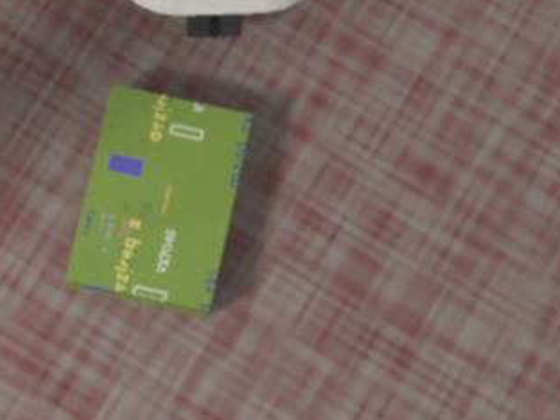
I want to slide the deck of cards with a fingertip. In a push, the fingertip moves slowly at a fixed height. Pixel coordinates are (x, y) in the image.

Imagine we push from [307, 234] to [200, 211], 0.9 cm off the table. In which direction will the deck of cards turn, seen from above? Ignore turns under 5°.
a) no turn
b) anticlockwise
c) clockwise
a
